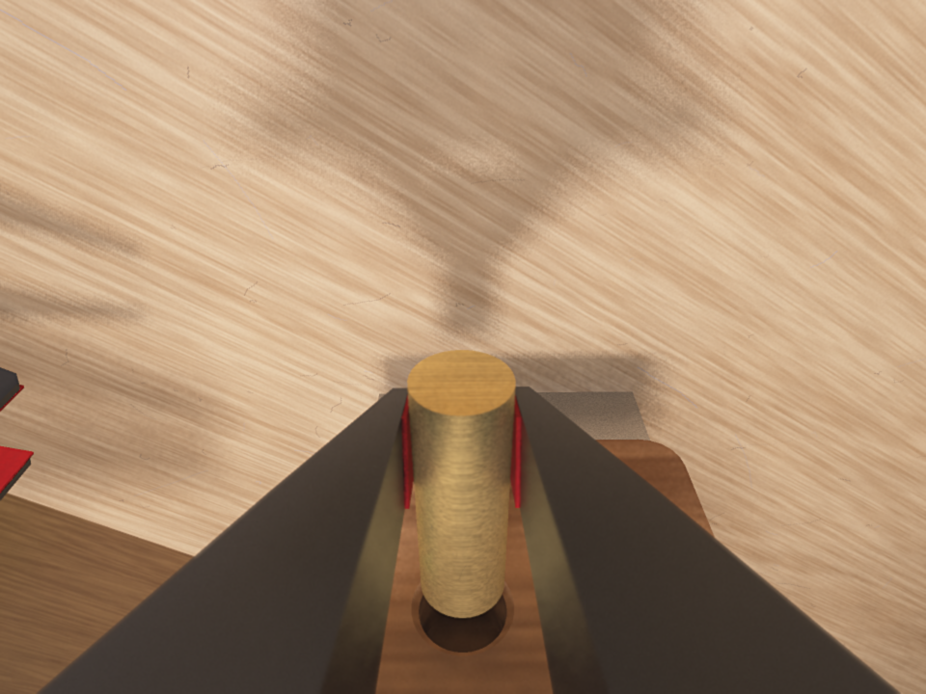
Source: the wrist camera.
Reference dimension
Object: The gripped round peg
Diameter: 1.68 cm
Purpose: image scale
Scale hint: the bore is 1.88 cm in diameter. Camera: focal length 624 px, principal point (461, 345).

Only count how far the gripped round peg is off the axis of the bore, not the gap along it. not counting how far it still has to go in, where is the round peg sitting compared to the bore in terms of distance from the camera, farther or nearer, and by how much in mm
nearer, 0.9 mm
